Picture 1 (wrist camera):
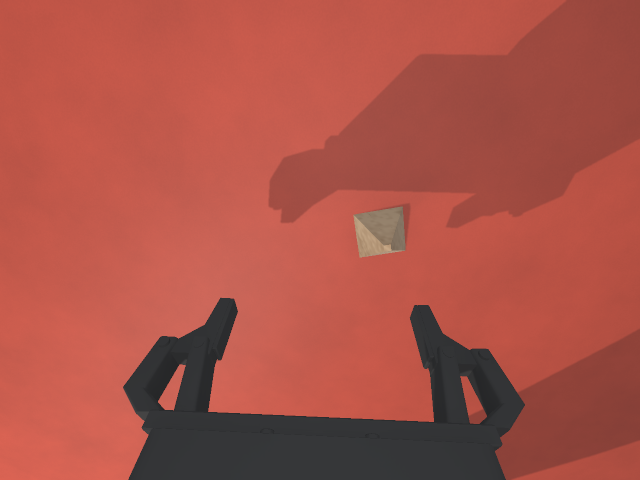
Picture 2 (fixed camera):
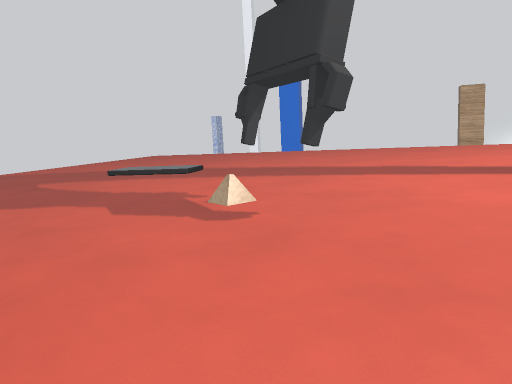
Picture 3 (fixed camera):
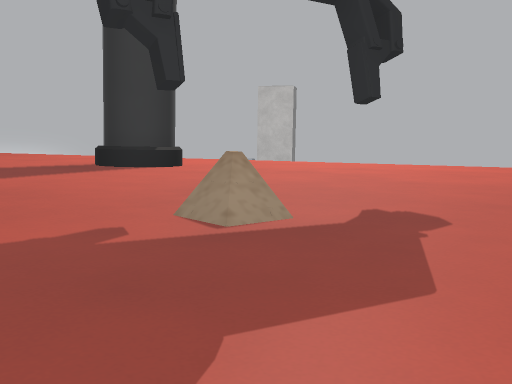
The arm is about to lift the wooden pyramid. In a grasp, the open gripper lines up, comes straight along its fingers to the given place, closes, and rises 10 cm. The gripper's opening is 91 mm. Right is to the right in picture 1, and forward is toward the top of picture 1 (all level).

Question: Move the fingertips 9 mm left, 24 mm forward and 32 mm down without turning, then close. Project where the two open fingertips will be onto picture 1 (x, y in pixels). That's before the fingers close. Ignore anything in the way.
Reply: (233, 239) and (386, 243)

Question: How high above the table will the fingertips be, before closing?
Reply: 15 mm

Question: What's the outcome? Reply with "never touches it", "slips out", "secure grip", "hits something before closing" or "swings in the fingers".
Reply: hits something before closing
